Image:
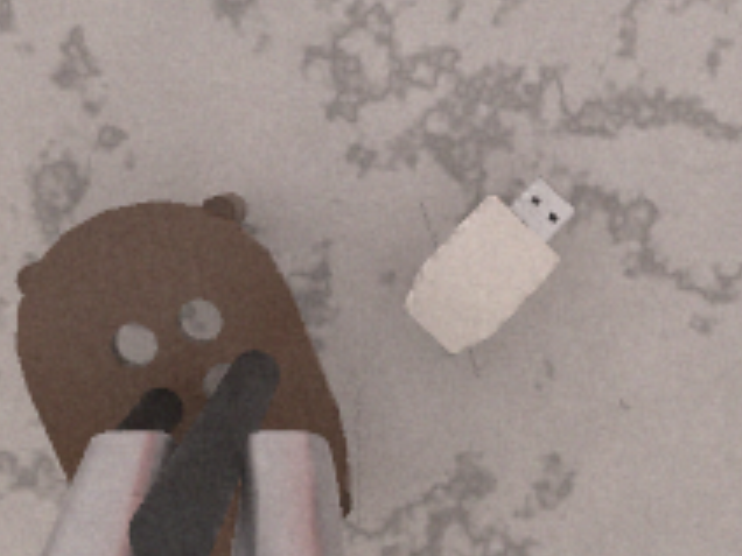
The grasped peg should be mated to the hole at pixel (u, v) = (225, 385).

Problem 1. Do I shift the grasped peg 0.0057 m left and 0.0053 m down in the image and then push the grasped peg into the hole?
Yes. It's already straight, so go ahead.
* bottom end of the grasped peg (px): (255, 374)
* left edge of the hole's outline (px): (202, 385)
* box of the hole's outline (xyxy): [202, 363, 247, 407]
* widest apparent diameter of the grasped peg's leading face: 50 px
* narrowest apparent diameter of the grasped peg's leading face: 48 px
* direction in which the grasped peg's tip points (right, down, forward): [-0.11, -0.18, 0.98]
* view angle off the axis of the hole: 10 degrees

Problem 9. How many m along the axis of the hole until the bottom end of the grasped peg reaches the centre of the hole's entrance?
Hard to tell from nearly end-on: about 0.0140 to 0.0350 m. A look from the side would settle it.
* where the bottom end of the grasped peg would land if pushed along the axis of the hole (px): (267, 345)
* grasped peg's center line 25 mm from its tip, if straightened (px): (239, 411)
